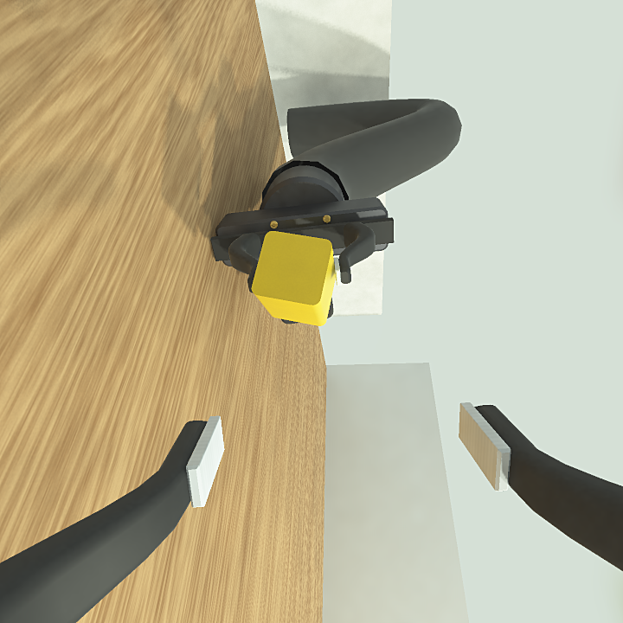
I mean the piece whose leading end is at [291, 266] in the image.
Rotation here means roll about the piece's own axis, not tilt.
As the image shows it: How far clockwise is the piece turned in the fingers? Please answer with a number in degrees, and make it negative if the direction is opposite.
17
